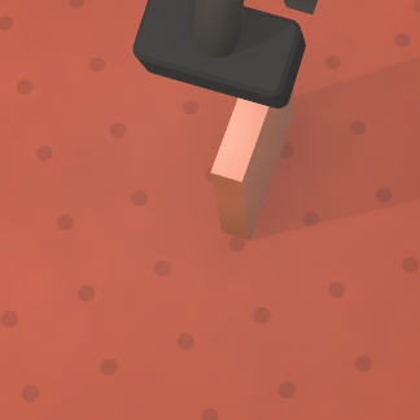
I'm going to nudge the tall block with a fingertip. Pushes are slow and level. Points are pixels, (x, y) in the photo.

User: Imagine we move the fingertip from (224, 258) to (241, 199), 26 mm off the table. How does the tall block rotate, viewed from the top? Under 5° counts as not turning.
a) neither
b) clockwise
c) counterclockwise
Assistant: a
